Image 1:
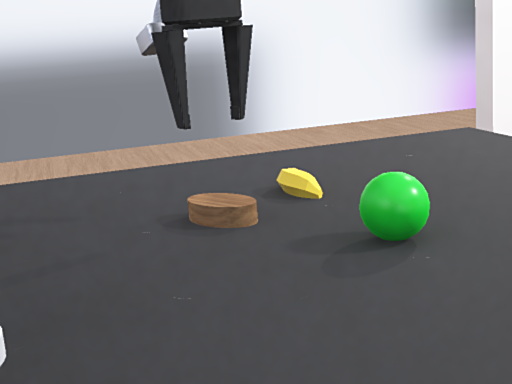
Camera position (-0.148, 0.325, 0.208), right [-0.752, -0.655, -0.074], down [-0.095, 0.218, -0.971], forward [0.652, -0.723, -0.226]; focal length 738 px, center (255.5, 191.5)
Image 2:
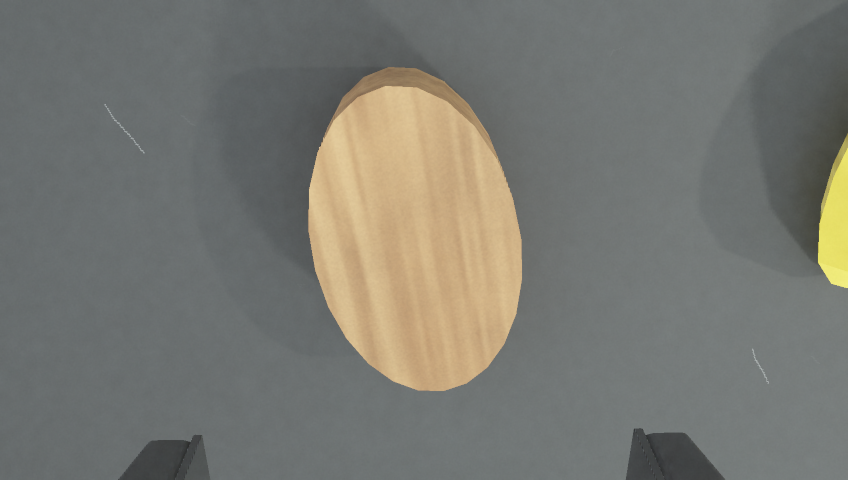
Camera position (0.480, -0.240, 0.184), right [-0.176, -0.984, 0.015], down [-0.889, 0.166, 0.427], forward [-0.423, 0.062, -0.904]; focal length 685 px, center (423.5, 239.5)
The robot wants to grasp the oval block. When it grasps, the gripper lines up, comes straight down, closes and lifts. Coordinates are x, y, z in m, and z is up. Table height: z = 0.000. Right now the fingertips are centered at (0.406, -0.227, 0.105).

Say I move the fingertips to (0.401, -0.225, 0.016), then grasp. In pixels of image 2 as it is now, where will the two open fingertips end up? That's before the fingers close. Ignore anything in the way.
(297, 245) and (529, 243)

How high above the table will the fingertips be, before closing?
0.016 m

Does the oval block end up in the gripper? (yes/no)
yes

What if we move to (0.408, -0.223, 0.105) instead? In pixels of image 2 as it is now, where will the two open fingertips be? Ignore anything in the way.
(183, 466) and (603, 459)

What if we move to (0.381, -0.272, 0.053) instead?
(492, 358) and (764, 355)

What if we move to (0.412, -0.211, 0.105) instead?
(96, 455) and (521, 449)

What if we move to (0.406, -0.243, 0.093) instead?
(322, 405) and (703, 400)

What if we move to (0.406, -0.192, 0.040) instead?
(141, 293) and (403, 290)

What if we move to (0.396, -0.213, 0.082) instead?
(191, 430) and (525, 425)
